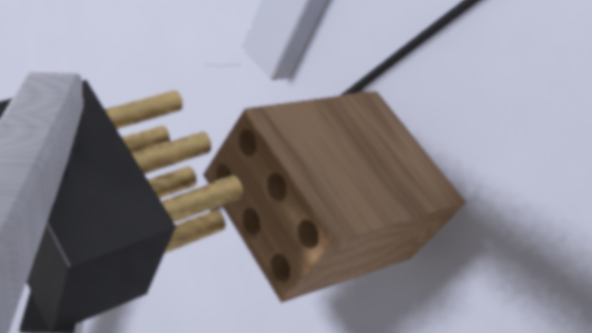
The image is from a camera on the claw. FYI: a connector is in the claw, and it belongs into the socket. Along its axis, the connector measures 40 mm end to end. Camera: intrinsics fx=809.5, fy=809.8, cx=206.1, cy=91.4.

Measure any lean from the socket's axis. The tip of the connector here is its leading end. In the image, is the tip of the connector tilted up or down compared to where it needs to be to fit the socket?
up

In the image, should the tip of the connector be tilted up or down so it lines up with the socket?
down

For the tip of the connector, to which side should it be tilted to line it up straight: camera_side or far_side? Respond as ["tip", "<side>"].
["tip", "far_side"]

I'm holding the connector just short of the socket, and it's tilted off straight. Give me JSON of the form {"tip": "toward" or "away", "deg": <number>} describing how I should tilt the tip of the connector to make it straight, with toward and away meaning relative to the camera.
{"tip": "away", "deg": 8}

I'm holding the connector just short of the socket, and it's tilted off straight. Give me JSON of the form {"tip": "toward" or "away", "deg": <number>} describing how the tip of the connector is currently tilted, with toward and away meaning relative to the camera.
{"tip": "toward", "deg": 8}

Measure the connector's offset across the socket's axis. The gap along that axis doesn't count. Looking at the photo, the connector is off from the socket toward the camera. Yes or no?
No

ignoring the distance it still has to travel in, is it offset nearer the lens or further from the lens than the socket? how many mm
further from the lens, 8 mm

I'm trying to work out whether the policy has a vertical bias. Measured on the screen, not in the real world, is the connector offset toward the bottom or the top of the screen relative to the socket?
Top

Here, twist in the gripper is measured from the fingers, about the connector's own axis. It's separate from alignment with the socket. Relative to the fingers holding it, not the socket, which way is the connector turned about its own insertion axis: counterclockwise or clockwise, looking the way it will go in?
Clockwise

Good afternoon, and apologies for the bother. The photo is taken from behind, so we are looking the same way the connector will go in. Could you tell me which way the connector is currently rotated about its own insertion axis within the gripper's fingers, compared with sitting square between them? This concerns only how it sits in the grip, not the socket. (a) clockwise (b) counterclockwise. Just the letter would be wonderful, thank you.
a
